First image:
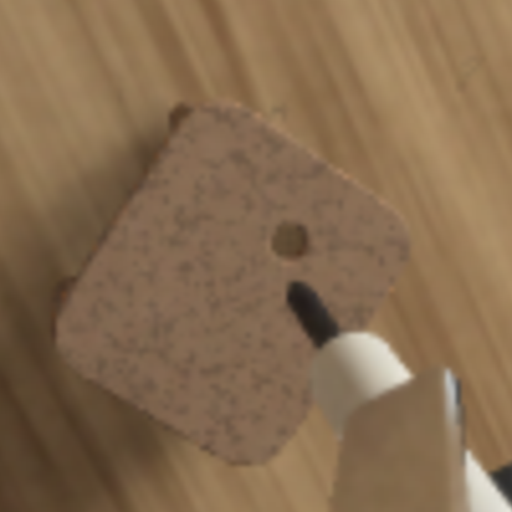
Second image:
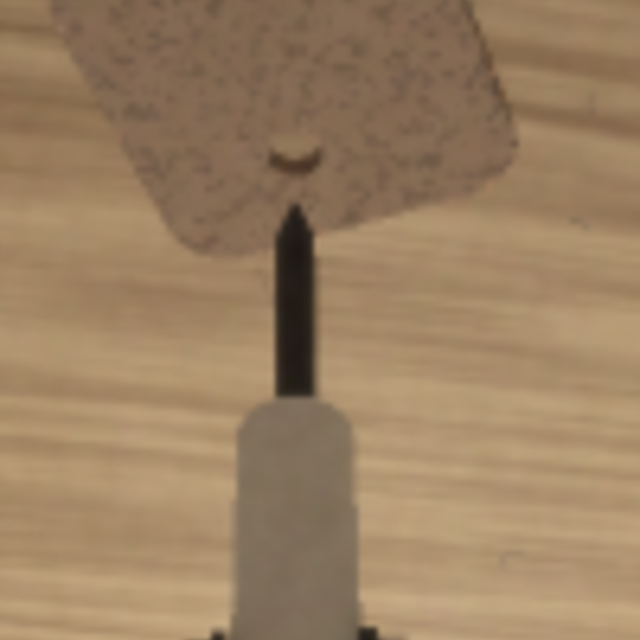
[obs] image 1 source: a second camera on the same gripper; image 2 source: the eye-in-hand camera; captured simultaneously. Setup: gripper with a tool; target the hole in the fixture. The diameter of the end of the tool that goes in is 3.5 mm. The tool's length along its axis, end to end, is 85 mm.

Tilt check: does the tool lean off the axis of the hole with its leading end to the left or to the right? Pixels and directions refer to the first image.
Right

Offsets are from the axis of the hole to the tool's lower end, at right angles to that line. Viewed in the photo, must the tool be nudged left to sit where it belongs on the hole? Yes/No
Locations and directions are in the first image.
No

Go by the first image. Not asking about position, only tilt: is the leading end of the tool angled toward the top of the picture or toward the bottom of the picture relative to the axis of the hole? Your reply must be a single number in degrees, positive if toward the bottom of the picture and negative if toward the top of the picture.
-3.6

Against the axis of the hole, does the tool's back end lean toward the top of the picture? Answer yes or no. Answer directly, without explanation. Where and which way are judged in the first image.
No

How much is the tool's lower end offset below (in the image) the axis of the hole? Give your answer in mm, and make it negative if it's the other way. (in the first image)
2

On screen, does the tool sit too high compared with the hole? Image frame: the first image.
No
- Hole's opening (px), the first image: (289, 243)
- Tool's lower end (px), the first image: (291, 283)
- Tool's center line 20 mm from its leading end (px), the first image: (327, 337)
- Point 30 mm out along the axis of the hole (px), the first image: (358, 299)
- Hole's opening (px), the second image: (295, 153)
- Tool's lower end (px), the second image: (294, 203)
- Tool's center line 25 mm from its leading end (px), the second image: (295, 382)
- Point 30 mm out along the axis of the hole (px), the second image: (302, 374)
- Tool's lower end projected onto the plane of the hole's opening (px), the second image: (292, 124)
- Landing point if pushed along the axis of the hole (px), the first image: (268, 262)
